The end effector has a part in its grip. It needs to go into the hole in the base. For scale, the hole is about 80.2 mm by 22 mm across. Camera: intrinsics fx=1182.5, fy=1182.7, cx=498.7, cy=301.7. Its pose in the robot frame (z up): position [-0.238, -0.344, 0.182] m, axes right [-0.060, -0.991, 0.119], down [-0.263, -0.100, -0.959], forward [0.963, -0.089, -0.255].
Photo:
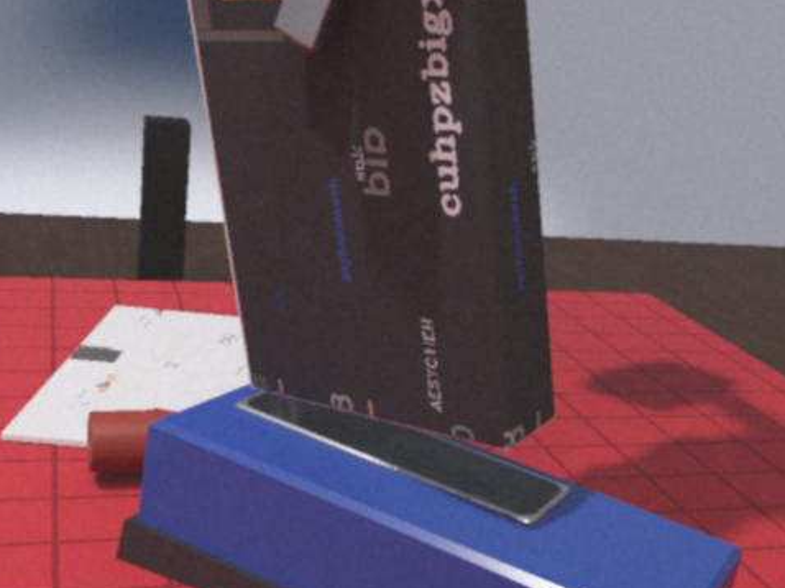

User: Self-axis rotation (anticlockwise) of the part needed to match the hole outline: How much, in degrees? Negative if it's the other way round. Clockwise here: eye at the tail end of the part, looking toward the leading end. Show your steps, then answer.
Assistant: Across its leading end, its midline runs from [278, 375] to [533, 435]
Matched to the hole, that would run from [261, 384] to [547, 423]
So it's rolled about 9° clockwise
Final answer: 9
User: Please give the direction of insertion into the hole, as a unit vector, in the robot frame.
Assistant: [0.04, 0.07, -1.00]
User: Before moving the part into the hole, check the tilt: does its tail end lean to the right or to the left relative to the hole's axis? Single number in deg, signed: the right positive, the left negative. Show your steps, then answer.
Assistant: Leading end at [395, 402]
50 mm back along its center line: [371, 193]
If it were straight, that would be at [433, 194]
The difference has a component of 61.6 px to the left
At about 4.59 px/mm, that's 61.6 / 4.59 = 13.4 mm
Its tail end leans asin(13.4 / 50) = 16° that way, so its leading end points to the right
Final answer: -16
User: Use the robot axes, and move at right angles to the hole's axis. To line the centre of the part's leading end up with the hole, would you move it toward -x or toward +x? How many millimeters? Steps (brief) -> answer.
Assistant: Move to the right ≈ 2.9 mm, along [-0.04, -1.00, -0.07]
Move further from the camera ≈ 9.7 mm, along [1.00, -0.05, 0.04]
x: 2.9 × -0.04 + 9.7 × 1.0 = 9.6 mm
Final answer: +x, 9.6 mm
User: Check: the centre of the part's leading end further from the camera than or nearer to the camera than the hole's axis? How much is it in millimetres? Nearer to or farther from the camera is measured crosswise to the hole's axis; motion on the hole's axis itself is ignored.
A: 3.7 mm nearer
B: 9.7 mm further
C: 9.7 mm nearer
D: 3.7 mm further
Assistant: C
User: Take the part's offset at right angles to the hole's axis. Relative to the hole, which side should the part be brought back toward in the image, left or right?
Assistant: Right
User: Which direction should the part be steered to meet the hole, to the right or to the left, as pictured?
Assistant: It should be steered to the right.
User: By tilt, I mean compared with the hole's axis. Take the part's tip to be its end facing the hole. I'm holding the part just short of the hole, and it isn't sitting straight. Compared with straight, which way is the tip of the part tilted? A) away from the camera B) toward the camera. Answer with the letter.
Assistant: A
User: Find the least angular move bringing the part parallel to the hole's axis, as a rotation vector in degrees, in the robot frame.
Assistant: [16, 1, 1]
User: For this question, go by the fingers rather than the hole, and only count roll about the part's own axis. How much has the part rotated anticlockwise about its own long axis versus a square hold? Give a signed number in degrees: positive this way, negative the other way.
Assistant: -2
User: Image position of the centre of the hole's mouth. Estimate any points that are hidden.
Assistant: [400, 444]
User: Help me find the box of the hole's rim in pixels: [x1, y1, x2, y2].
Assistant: [240, 381, 566, 519]
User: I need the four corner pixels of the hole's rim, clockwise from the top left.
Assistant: [240, 402], [291, 381], [566, 487], [529, 519]
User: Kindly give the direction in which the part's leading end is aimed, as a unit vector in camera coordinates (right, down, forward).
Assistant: [0.08, 0.94, 0.33]
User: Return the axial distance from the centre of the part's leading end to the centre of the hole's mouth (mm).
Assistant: 14.5 mm
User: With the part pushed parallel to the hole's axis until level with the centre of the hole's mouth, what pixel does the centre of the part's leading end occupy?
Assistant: [385, 459]
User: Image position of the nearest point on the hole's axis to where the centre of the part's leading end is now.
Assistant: [410, 389]
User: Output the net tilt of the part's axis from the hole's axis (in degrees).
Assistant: 16°
